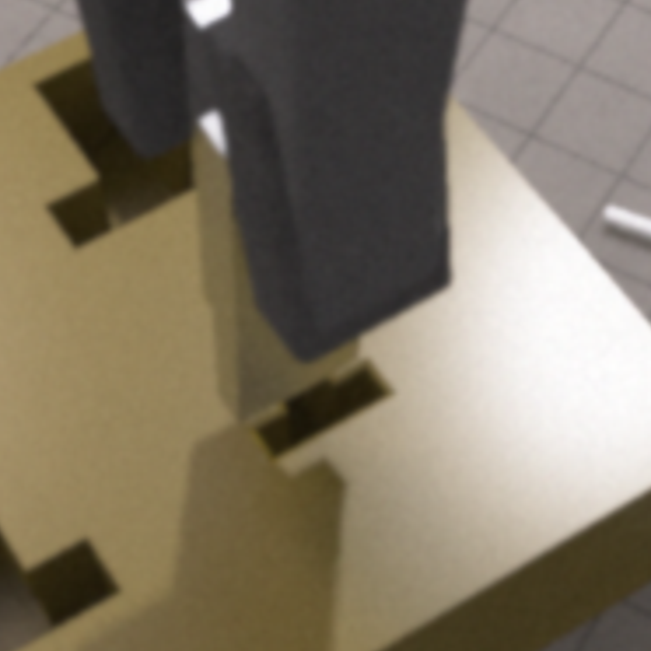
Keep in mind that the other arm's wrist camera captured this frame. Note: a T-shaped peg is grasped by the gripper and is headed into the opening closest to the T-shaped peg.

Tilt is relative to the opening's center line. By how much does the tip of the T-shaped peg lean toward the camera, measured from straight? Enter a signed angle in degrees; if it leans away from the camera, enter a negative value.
-10°
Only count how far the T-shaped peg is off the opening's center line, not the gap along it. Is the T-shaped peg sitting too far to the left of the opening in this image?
Yes
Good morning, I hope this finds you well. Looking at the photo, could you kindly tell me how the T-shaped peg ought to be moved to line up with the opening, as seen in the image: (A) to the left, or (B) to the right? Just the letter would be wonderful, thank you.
B
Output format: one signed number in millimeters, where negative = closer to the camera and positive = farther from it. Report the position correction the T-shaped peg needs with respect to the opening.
3.2
